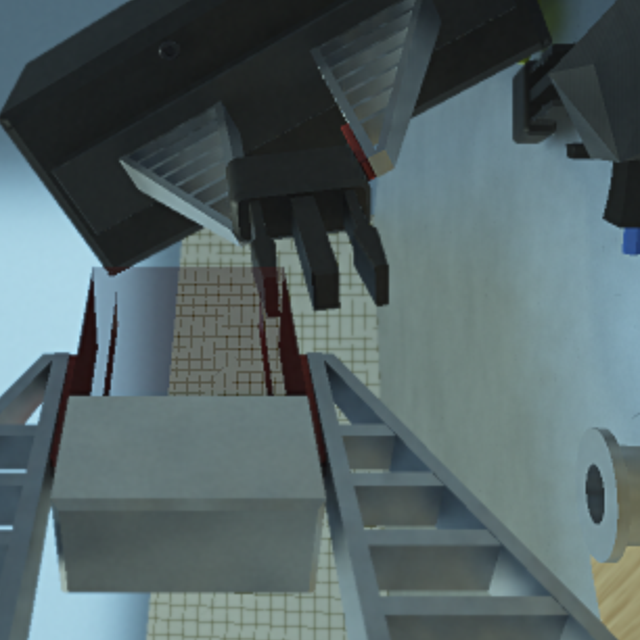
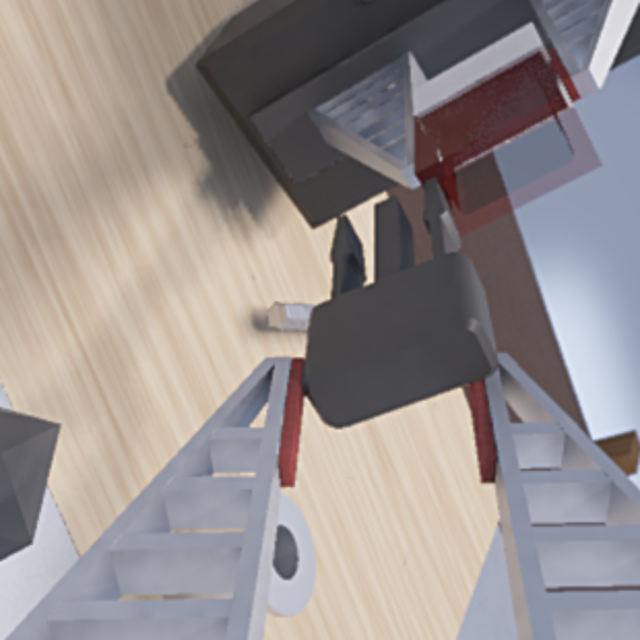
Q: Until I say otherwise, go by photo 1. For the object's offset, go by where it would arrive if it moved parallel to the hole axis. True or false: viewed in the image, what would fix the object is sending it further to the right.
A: False
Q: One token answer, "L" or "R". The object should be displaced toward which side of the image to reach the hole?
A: L
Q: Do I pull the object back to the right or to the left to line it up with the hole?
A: left
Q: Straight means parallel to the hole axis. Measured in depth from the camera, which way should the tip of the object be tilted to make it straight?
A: Away from the camera
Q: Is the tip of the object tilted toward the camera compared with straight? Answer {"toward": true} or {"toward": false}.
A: {"toward": true}
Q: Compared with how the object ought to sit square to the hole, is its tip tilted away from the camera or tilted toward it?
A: Toward it
